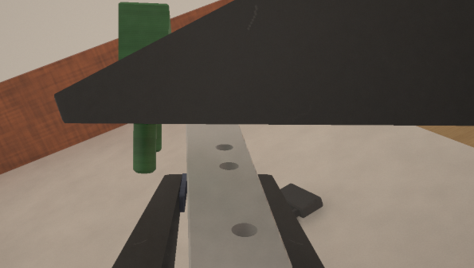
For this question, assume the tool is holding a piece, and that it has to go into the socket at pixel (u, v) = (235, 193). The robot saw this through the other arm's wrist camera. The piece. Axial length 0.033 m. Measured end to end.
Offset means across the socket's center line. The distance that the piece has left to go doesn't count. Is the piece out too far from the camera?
Yes

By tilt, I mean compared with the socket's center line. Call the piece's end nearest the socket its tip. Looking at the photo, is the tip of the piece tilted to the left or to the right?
To the left.

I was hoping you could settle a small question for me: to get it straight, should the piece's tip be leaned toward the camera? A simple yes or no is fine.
No

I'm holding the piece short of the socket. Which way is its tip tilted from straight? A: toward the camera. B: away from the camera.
A

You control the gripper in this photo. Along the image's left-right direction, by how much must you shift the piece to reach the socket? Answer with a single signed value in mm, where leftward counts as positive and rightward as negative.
-20.6 mm

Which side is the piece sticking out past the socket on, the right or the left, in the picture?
left
